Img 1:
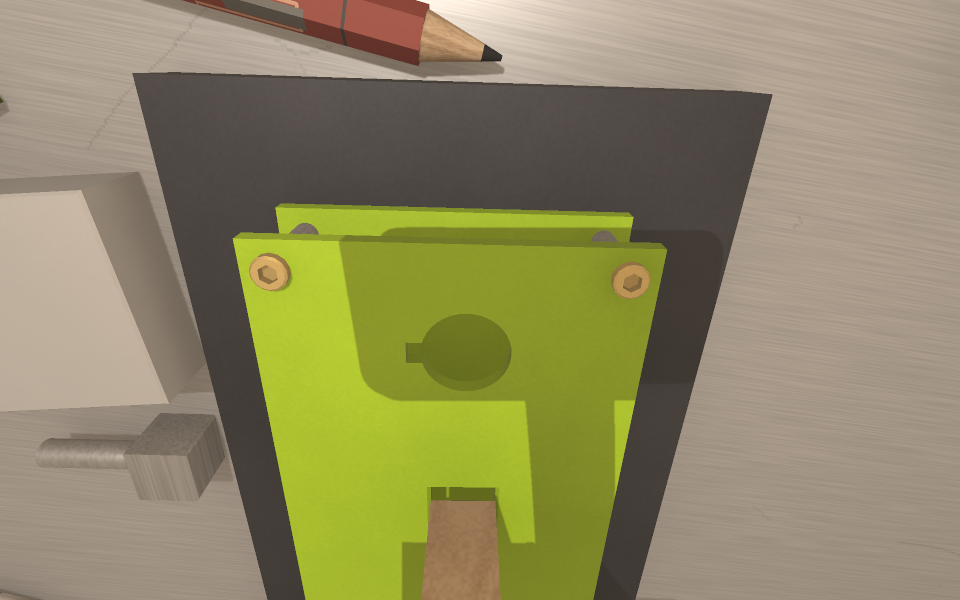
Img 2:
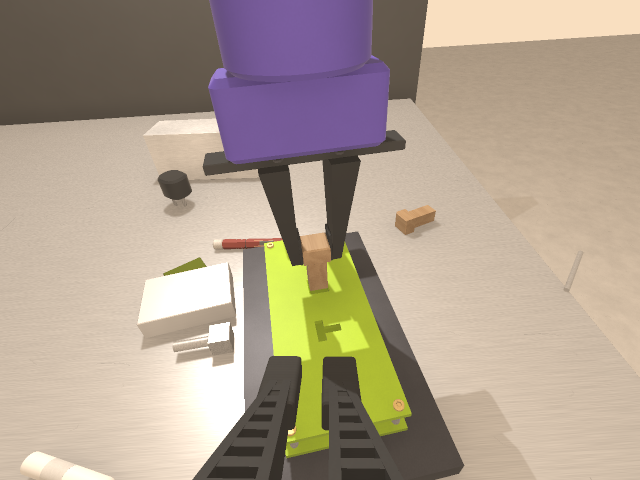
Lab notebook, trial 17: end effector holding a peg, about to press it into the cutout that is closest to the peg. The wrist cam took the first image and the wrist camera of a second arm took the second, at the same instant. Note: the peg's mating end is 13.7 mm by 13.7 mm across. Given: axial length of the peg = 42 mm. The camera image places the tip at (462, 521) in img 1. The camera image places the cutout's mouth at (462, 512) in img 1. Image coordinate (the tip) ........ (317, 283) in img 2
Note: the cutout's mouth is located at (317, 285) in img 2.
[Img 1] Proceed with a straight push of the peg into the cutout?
Yes. It's lined up and straight, so guide it straight in.
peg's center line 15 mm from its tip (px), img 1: (461, 587)
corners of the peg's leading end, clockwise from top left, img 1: (433, 500), (492, 500), (490, 541), (434, 540)
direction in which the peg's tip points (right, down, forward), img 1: [-0.02, -0.43, 0.90]
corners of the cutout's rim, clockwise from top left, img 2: (307, 280), (325, 277), (328, 290), (310, 293)
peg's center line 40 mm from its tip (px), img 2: (314, 243)
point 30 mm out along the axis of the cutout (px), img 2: (315, 257)
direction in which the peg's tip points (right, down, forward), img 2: [0.05, 0.77, 0.64]
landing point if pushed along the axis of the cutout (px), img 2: (317, 285)
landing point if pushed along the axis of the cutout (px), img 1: (462, 512)

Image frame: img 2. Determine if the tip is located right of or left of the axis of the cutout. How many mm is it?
0.0 mm
